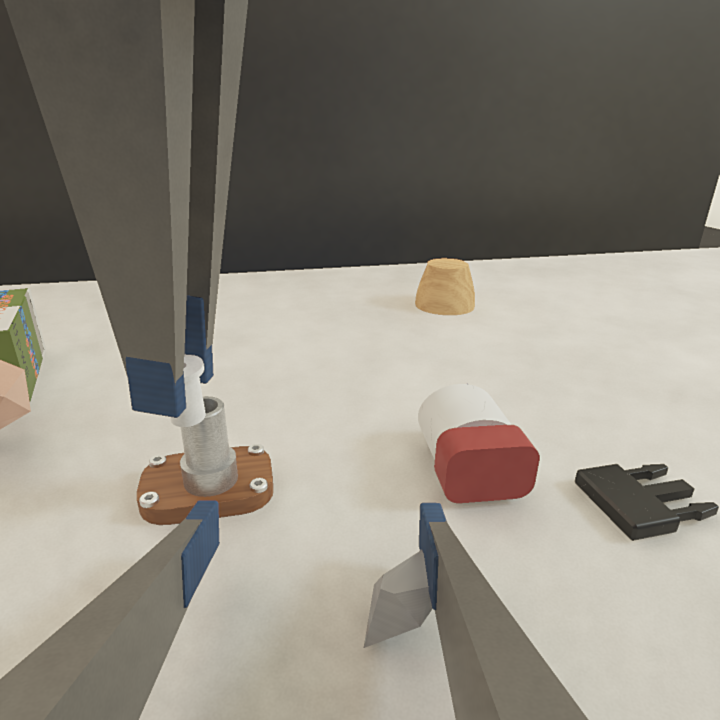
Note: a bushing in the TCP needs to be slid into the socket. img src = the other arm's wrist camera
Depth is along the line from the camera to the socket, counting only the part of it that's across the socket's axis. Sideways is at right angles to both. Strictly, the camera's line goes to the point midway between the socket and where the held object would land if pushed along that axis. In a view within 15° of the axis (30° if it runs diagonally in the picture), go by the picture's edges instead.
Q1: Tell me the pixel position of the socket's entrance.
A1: (201, 406)

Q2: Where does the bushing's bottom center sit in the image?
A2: (188, 416)

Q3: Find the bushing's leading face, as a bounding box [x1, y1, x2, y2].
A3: [170, 407, 205, 427]

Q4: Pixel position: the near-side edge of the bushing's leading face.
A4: (189, 426)

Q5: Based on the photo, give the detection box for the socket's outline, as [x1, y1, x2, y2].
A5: [183, 398, 218, 414]

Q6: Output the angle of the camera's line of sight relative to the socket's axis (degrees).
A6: 61 degrees

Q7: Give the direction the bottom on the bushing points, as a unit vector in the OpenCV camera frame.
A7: [-0.01, 0.87, 0.50]

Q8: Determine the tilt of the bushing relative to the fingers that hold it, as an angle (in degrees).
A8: 5 degrees

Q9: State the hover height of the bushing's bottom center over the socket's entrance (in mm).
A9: 1 mm

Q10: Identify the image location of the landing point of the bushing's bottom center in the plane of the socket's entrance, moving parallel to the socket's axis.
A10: (188, 418)

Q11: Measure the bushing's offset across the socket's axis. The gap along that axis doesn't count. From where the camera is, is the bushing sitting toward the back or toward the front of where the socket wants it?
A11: front

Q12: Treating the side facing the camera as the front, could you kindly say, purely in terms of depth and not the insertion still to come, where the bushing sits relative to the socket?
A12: In front of it
